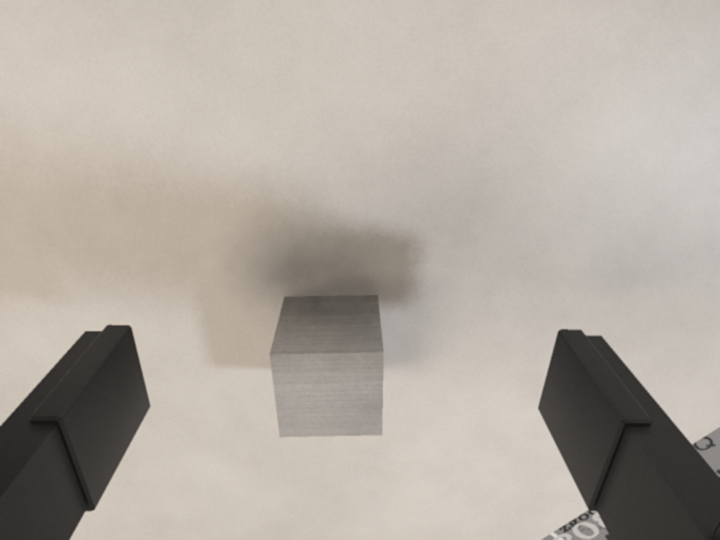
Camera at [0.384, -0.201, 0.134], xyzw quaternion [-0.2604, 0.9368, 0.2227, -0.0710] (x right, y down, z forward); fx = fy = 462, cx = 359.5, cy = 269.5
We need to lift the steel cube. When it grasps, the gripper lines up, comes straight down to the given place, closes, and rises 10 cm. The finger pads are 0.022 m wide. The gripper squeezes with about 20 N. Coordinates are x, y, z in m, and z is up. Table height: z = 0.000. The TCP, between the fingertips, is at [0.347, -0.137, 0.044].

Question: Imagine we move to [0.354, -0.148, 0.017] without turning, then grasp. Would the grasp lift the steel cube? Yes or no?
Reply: No
